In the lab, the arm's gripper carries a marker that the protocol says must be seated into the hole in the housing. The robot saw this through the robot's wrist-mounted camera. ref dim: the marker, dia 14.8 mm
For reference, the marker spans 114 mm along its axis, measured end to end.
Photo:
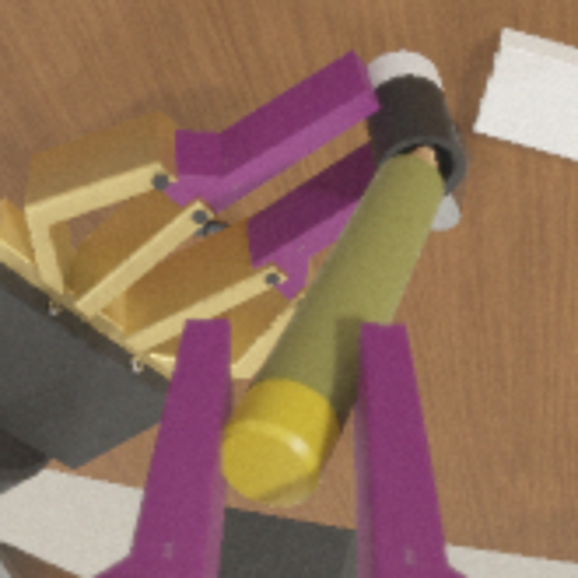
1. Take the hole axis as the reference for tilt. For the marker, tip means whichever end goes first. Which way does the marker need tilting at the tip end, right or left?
Left
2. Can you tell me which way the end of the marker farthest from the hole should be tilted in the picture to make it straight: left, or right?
Right
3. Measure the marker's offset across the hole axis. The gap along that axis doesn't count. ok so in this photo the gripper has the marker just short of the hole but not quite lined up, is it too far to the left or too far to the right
too far to the right
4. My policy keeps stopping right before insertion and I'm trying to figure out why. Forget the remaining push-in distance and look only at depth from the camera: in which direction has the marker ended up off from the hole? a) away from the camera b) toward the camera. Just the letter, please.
b
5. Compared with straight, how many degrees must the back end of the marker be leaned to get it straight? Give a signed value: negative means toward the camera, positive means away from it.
+22°
